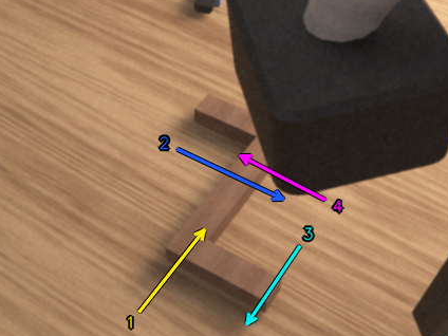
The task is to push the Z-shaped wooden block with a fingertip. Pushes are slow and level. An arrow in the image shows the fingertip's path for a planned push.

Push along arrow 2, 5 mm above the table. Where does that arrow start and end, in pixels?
From (178, 149) to (282, 198)

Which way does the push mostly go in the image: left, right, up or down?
right

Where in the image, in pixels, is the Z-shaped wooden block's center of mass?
(233, 191)

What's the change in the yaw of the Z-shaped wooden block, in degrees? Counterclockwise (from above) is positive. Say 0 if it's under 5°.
-31
